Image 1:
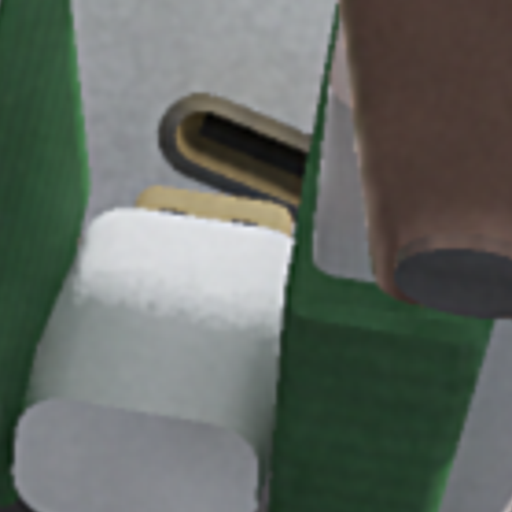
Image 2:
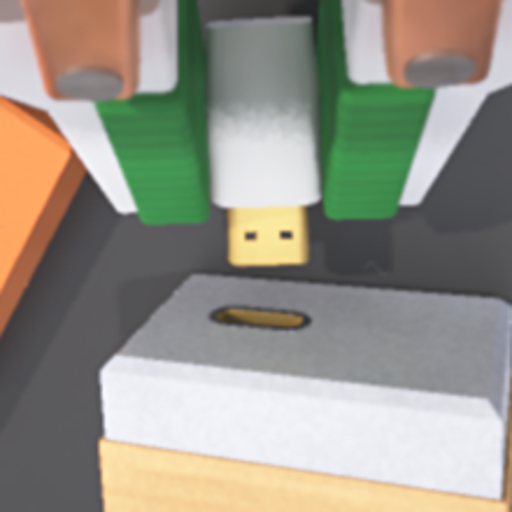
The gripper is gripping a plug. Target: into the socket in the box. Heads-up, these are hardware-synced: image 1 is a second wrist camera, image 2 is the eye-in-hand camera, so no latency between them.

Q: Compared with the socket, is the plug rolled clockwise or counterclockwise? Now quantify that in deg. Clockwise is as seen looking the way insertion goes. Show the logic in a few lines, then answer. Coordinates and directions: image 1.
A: Across its tip, its midline runs from (137, 202) to (291, 225)
Matched to the socket, that would run from (142, 183) to (286, 244)
So it's rolled about 16° counterclockwise
Final answer: Counterclockwise, 16°
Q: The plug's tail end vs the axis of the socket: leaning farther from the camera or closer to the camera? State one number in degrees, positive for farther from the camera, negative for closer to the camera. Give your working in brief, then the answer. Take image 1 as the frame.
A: Tip at (214, 213)
20 mm back along its center line: (153, 410)
If it were straight, that would be at (151, 410)
The difference has a component of 0.6 px closer to the camera
At about 19.06 px/mm, that's 0.6 / 19.06 = 0.0 mm
Its tail end leans asin(0.0 / 20) = 0° that way
Final answer: 0
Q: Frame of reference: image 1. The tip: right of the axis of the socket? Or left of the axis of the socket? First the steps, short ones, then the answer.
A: Tip at (214, 213), socket at (254, 158)
Gap along the axis ≈ 6.0 mm
Pushed straight in, it lands at (229, 166)
Its miss has a component of 21.7 px left
Scale that way ≈ 18.32 px/mm
Offset = 21.7 / 18.32 = 1.2 mm
Final answer: Left
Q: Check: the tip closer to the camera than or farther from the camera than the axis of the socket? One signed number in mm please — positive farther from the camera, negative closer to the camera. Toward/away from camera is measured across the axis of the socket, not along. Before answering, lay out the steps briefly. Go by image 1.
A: Image 1: tip at (214, 213), socket at (254, 158)
Image 2: tip at (269, 261), socket at (259, 318)
Let g be the gap along the axis, d the offset away from image 1's camera, and s the offset to the right in image 1
s ≈ -1.2 mm
In image 1 it looks 3.3 mm out along the axis: 0.43 g + 0.9 d + 0.01 s = 3.3
In image 2 it looks 5.8 mm out along the axis: 0.92 g + 0.39 d + 0.07 s = 5.8
Solving: g = 6.1 mm, d = 0.8 mm
Final answer: 0.8
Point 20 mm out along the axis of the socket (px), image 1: (201, 336)
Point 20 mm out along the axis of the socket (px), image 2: (251, 133)
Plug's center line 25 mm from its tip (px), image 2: (258, 23)
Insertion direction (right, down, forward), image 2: [0.06, 0.98, 0.20]
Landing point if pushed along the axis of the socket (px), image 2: (271, 315)
